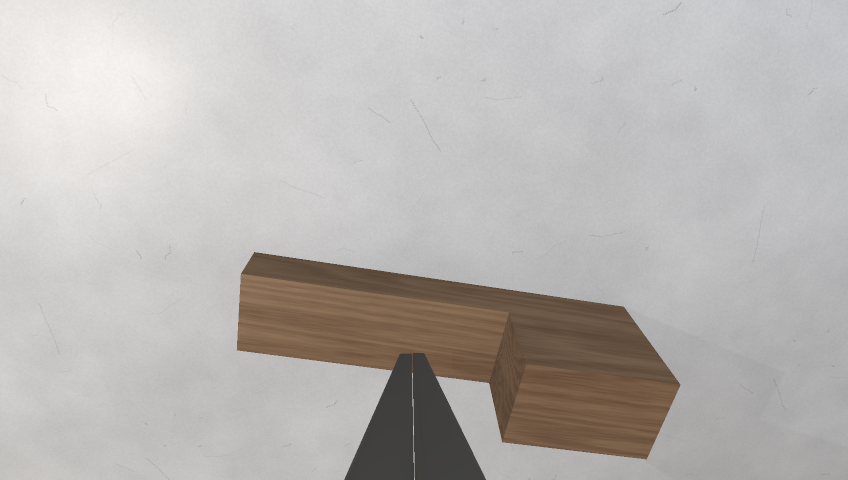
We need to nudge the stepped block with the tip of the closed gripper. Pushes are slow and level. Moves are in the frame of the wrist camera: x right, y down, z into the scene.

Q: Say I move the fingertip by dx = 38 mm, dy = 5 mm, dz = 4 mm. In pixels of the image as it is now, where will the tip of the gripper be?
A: (520, 373)

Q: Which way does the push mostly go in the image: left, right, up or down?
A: right

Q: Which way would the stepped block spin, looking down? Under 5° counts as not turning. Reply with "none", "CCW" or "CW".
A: none

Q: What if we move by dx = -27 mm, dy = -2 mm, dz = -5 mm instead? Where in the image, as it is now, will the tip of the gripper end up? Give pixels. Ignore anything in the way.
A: (328, 358)

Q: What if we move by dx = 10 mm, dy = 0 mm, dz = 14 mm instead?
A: (439, 351)

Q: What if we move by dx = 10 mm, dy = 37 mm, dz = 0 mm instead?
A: (440, 470)

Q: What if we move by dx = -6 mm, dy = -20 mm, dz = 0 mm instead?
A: (393, 302)

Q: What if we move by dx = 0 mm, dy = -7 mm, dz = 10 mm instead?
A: (412, 335)
